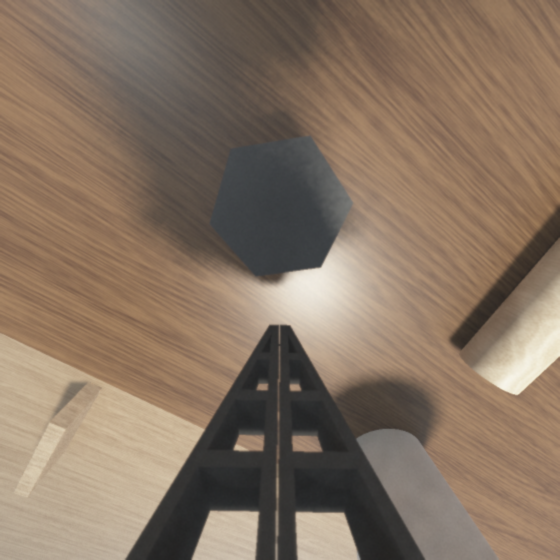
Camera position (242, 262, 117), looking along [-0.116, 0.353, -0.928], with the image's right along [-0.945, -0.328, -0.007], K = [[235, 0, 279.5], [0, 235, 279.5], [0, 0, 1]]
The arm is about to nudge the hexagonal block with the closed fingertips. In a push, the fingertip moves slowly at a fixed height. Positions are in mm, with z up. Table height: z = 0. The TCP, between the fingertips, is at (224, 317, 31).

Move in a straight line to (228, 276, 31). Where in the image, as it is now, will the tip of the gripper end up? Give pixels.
(304, 237)

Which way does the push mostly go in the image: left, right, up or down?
up

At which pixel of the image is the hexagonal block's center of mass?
(280, 208)

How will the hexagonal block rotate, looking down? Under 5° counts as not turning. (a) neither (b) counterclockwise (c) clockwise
b
